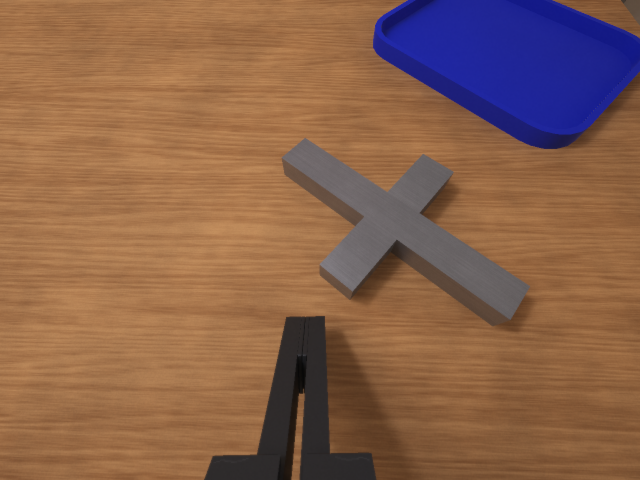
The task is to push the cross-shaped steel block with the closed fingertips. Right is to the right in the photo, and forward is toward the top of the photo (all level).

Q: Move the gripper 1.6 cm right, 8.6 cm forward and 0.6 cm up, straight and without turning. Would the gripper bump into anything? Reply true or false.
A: true

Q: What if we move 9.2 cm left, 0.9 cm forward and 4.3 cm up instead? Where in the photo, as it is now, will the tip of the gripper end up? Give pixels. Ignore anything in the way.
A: [83, 295]

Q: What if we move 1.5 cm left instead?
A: [277, 332]
